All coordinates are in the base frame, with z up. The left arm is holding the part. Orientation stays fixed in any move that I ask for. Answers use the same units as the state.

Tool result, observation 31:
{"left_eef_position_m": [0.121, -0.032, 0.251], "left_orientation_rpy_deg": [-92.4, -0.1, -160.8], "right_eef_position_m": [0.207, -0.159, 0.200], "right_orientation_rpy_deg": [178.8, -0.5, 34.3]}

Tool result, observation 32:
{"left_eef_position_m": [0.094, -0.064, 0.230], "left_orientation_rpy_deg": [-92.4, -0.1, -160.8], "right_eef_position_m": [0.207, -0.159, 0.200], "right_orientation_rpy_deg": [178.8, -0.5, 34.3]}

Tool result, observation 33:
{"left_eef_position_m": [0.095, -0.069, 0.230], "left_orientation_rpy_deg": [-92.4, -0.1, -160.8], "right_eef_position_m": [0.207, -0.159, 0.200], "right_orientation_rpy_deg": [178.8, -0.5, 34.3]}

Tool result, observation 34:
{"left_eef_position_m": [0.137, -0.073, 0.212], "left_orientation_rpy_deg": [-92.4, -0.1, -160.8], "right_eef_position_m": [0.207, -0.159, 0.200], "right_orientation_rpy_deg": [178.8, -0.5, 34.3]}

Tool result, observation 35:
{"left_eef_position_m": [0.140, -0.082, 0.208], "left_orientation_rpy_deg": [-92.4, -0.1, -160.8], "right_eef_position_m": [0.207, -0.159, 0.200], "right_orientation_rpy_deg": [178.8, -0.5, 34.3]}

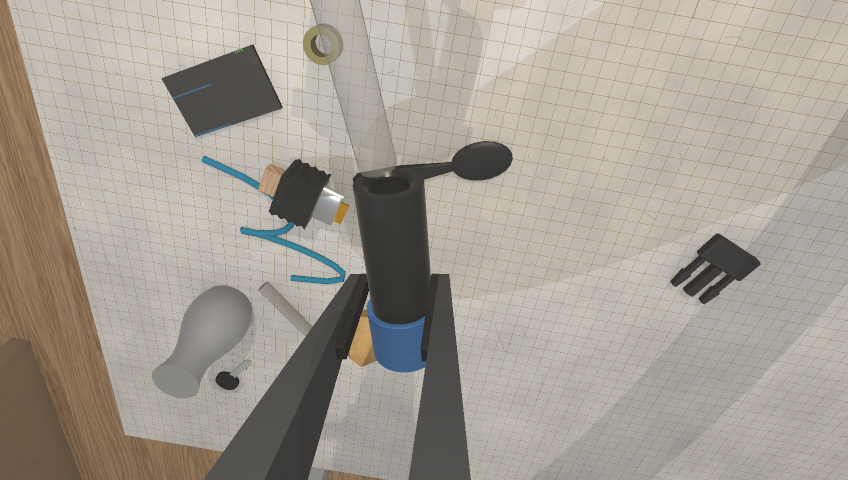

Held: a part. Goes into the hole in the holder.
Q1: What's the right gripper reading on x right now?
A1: 0.207 m
